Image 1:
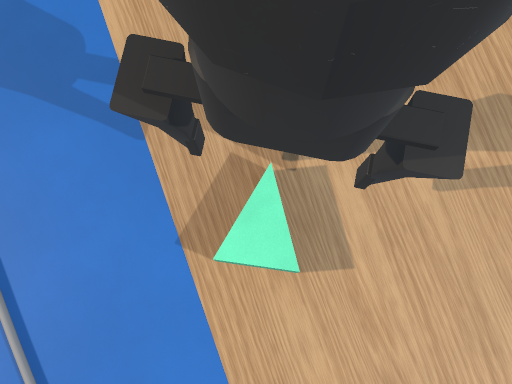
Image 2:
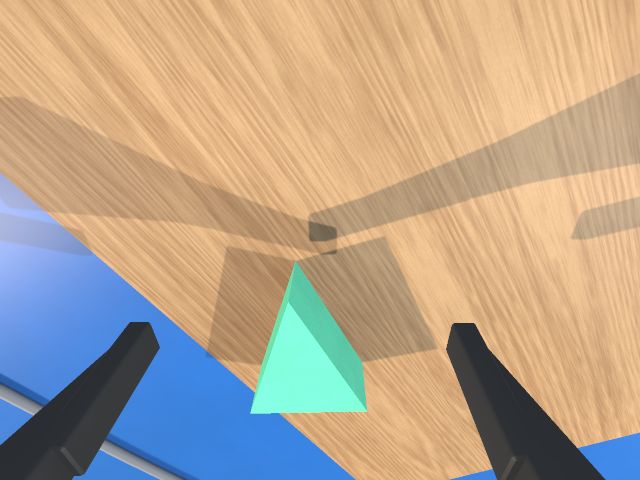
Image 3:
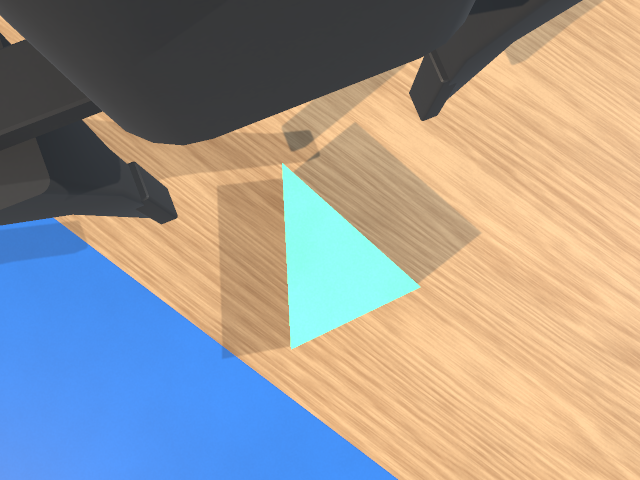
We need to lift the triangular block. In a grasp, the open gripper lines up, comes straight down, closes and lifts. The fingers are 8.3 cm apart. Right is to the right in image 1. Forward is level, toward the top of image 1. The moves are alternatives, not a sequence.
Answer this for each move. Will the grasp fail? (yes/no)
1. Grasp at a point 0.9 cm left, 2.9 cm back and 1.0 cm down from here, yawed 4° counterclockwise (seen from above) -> yes
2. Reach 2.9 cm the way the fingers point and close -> no
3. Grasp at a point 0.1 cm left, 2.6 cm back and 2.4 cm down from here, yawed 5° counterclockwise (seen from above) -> no
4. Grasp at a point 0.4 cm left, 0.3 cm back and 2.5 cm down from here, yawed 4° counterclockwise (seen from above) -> no
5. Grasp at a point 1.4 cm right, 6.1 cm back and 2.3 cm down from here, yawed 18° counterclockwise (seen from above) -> yes
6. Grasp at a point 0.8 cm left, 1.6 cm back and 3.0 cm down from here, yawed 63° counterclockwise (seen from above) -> yes
